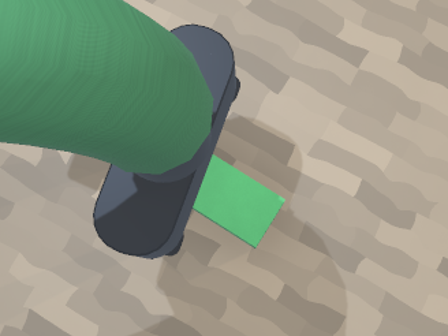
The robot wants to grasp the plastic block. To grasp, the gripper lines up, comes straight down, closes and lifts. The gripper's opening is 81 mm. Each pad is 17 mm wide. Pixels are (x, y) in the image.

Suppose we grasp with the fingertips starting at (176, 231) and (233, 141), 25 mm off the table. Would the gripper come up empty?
No.
